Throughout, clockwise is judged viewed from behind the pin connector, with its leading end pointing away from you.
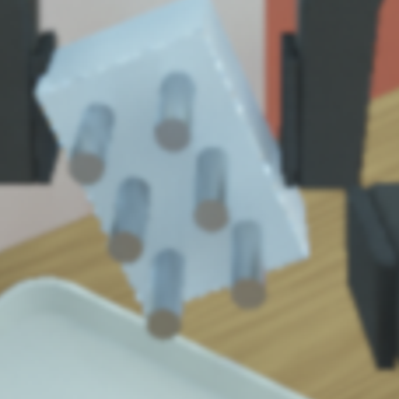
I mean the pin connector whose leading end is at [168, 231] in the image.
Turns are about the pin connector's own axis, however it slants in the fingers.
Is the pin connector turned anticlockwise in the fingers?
No
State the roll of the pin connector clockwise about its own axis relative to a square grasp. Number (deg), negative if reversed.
23
